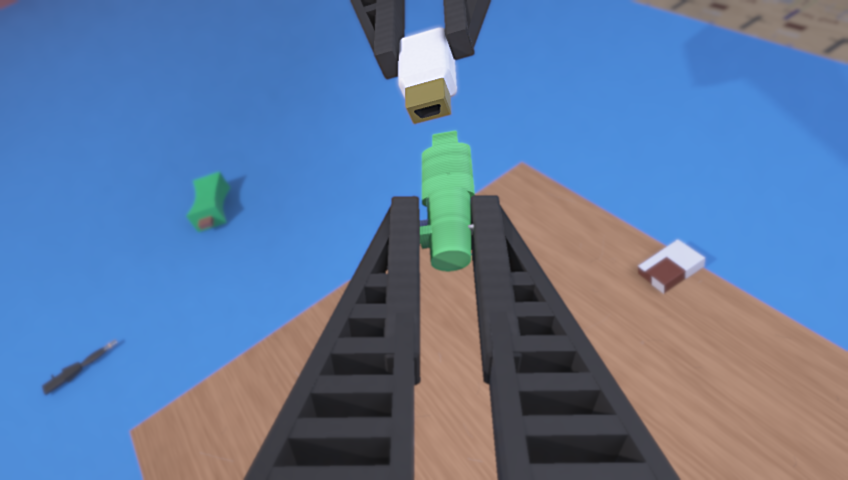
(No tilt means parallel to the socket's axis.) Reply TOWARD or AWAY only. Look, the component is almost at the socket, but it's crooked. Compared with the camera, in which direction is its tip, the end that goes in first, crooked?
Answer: AWAY

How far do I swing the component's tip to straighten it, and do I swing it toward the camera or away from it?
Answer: 9°, toward the camera

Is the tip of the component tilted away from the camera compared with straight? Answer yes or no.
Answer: yes

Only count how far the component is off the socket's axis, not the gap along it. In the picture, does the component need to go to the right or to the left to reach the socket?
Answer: It needs to go to the left.

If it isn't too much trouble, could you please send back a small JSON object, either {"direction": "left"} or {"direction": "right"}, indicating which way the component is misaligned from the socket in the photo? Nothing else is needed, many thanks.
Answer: {"direction": "right"}

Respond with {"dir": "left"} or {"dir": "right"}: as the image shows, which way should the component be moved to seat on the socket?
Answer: {"dir": "left"}

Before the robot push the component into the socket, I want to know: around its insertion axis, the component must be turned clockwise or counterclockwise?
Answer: Counterclockwise

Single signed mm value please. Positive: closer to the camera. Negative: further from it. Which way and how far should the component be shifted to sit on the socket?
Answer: 0.9

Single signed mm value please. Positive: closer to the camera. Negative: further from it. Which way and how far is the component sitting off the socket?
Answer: -0.9
